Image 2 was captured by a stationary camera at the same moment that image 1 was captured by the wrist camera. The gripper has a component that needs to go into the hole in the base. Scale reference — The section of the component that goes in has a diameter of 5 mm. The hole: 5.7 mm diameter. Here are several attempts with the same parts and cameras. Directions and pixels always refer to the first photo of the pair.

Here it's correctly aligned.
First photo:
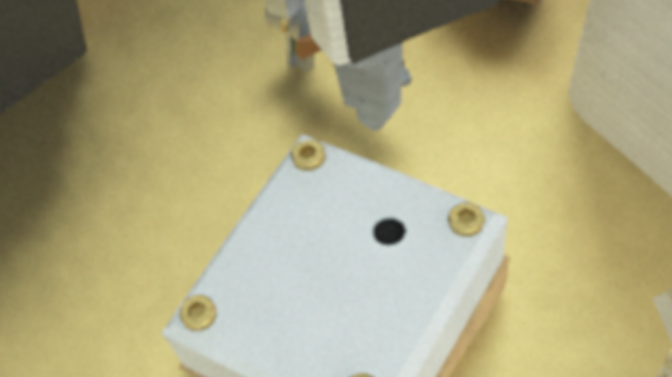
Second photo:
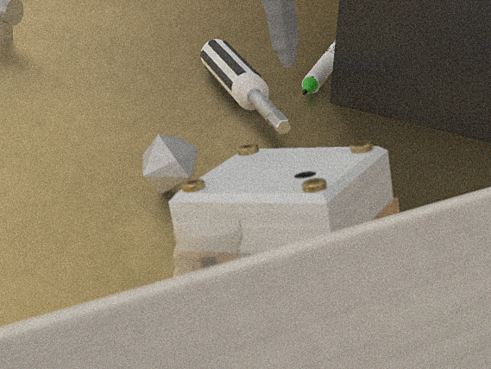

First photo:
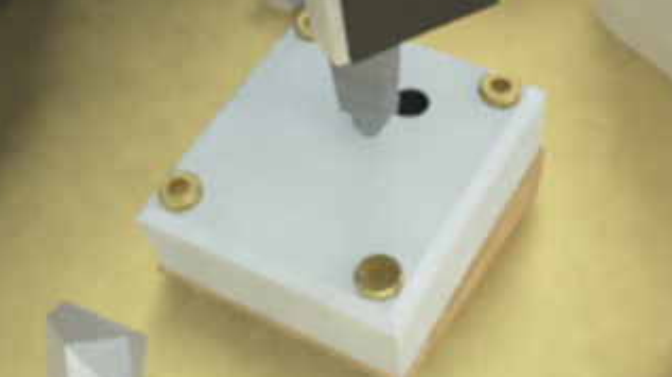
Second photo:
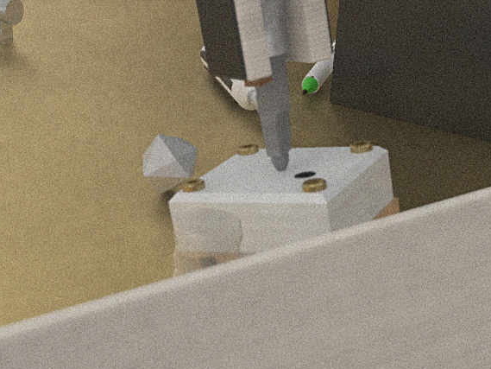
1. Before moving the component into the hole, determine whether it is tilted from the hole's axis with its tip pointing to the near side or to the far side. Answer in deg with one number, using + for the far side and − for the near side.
-2

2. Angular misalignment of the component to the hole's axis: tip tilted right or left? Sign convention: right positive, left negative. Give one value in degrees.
-1

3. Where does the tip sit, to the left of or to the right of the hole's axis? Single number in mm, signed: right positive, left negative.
-6.0

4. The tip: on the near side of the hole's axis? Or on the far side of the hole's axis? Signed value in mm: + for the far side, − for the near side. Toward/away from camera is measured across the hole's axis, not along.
-5.7
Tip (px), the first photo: (370, 131)
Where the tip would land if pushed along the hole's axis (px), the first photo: (370, 134)
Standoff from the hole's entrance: 0.8 mm

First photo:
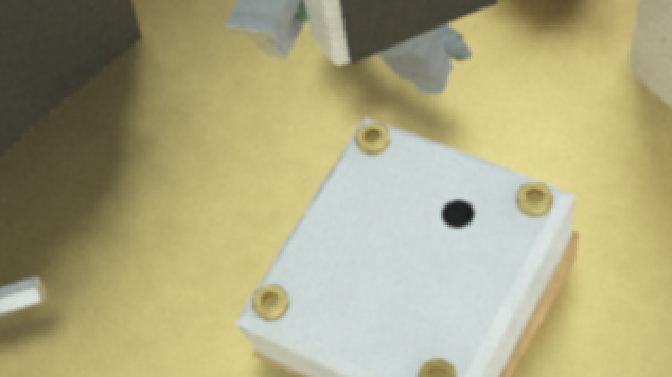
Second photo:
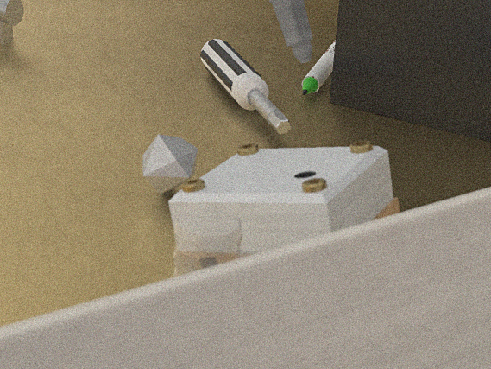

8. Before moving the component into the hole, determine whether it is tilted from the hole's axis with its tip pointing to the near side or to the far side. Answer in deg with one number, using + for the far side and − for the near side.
+7

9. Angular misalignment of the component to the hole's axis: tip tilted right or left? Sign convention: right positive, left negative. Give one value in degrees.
+14

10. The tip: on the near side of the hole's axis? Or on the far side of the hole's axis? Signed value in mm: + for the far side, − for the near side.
+4.5
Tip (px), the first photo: (437, 87)
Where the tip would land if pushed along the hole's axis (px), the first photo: (455, 192)
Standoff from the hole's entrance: 30.0 mm

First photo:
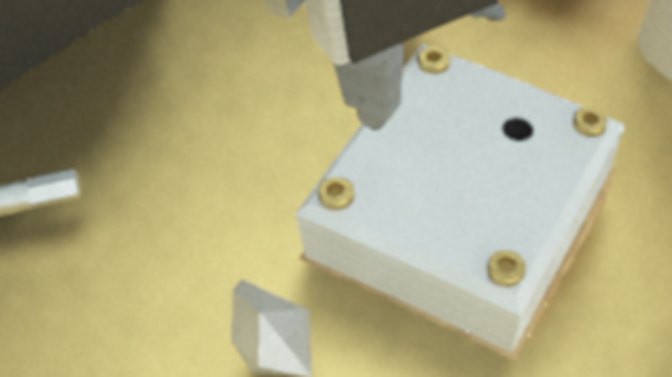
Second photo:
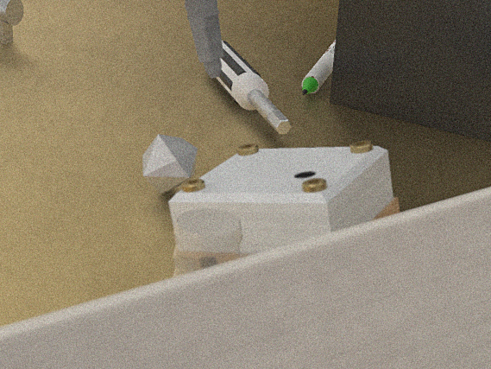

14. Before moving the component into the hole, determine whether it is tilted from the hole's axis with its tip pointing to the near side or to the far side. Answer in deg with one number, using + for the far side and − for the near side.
+1

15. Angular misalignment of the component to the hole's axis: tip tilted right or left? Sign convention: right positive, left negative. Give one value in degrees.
+2

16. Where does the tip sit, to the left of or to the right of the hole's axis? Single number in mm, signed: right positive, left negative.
-23.0

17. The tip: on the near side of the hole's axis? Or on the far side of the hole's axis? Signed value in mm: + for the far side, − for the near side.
-22.4
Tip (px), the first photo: (375, 124)
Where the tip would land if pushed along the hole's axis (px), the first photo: (383, 221)
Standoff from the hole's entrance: 25.8 mm

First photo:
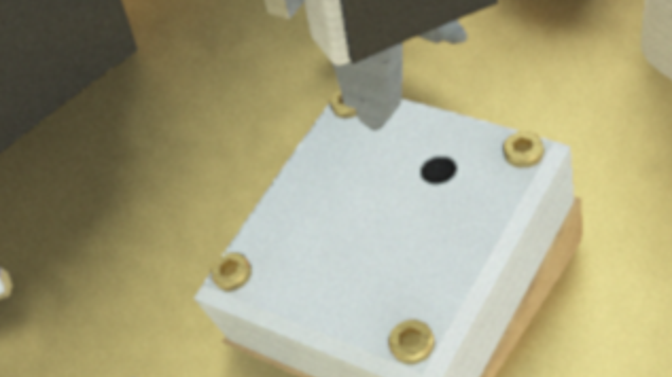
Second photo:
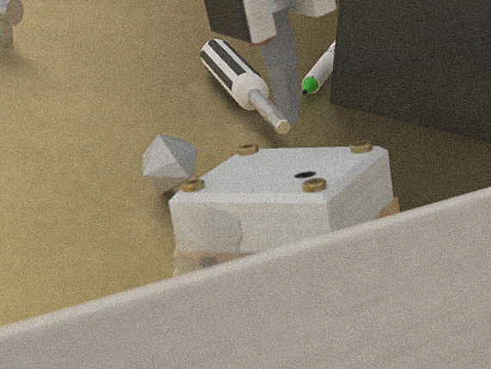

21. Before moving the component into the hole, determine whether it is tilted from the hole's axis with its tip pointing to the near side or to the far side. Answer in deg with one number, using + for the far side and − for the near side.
+5

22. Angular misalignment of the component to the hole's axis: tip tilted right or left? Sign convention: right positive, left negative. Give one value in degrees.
-8

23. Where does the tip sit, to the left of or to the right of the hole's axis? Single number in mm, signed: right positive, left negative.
-6.9
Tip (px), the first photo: (375, 124)
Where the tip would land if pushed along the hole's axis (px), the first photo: (395, 179)
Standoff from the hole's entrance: 13.3 mm
